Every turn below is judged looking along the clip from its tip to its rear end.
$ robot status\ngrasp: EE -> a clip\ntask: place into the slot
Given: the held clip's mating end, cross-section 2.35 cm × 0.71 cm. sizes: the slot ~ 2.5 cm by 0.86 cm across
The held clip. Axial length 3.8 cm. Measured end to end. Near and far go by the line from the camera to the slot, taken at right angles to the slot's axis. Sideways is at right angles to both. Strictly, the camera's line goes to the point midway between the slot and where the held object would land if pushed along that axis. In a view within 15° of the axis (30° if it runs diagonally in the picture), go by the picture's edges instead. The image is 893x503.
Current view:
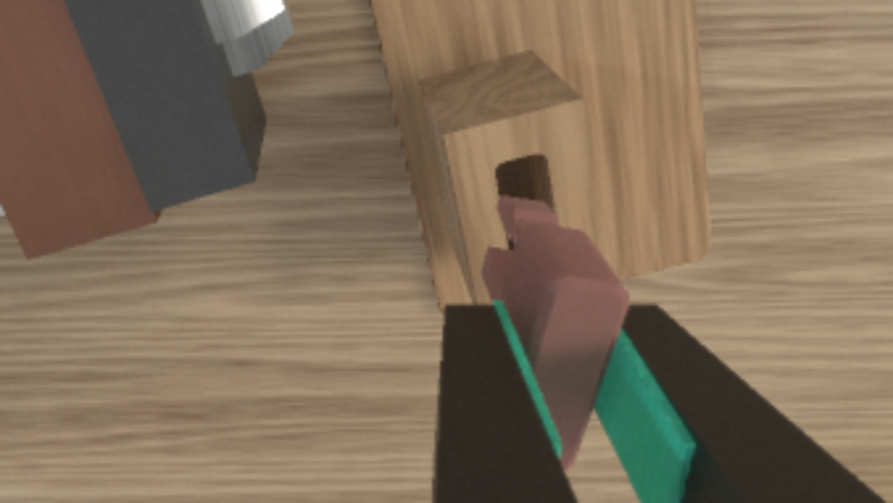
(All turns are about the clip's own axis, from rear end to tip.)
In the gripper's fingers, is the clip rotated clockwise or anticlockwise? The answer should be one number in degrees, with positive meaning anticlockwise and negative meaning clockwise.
8
